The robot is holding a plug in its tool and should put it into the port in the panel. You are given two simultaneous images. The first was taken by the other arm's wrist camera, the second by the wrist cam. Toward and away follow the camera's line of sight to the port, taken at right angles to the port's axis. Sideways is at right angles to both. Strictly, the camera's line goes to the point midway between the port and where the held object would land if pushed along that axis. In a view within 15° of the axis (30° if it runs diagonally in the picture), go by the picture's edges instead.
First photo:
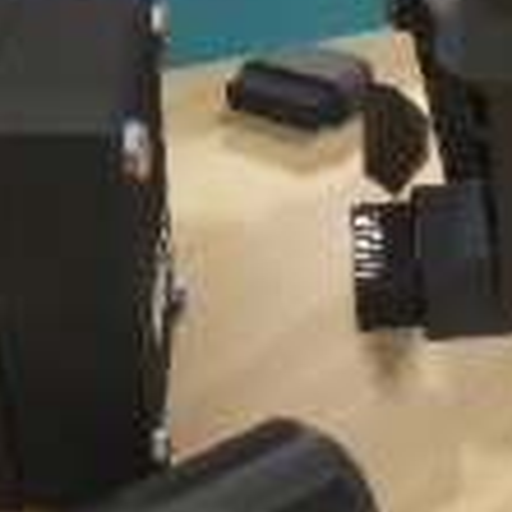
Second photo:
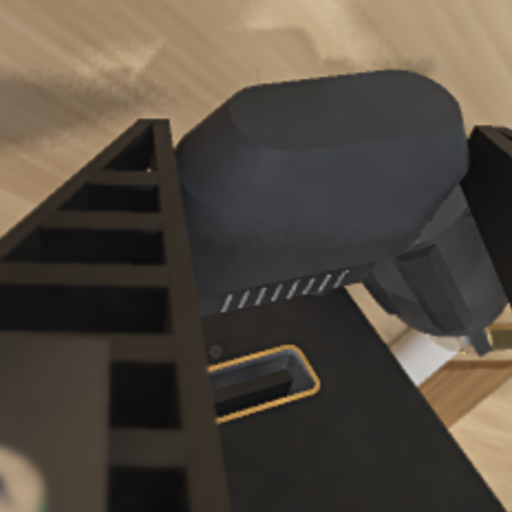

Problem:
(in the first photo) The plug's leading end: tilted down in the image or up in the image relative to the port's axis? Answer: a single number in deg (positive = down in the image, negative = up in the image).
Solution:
4

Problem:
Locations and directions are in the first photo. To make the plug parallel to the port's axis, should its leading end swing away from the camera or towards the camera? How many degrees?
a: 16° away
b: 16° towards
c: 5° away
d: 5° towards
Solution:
d

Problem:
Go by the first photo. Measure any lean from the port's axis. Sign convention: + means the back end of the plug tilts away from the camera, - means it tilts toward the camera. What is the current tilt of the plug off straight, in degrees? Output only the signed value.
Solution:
-5

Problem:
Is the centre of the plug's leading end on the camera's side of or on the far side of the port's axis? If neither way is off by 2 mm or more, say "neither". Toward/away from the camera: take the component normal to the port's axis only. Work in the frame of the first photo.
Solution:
neither

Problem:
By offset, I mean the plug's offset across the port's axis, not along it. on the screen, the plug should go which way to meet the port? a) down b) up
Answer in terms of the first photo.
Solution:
a

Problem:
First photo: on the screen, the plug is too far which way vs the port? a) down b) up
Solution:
b

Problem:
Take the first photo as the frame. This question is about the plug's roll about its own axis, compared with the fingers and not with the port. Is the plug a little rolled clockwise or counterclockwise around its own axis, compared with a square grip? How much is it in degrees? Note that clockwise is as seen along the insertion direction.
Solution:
17° counterclockwise
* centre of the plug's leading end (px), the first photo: (354, 265)
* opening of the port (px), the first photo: (161, 273)
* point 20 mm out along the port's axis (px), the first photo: (301, 272)
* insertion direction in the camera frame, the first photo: [-1.00, 0.01, 0.04]
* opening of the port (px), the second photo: (233, 388)
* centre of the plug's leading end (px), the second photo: (267, 276)
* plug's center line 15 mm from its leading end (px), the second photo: (305, 196)
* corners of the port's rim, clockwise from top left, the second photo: (148, 389), (294, 346), (318, 387), (165, 434)
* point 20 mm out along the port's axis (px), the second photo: (256, 308)
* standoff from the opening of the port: 27.6 mm
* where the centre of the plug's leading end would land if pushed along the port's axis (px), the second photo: (234, 393)
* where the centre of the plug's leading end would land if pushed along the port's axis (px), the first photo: (161, 267)

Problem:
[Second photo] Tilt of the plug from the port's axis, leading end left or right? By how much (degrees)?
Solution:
6° left

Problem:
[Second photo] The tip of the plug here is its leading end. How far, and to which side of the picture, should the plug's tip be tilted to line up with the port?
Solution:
6° to the right
